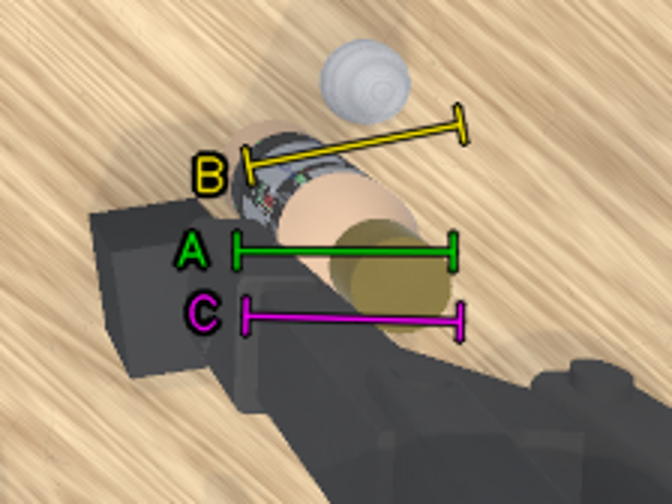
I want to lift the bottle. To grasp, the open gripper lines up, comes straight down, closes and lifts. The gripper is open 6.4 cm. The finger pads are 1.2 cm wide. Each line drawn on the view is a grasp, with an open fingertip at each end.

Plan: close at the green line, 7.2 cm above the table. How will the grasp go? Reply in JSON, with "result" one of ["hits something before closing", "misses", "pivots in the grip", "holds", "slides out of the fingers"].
{"result": "holds"}
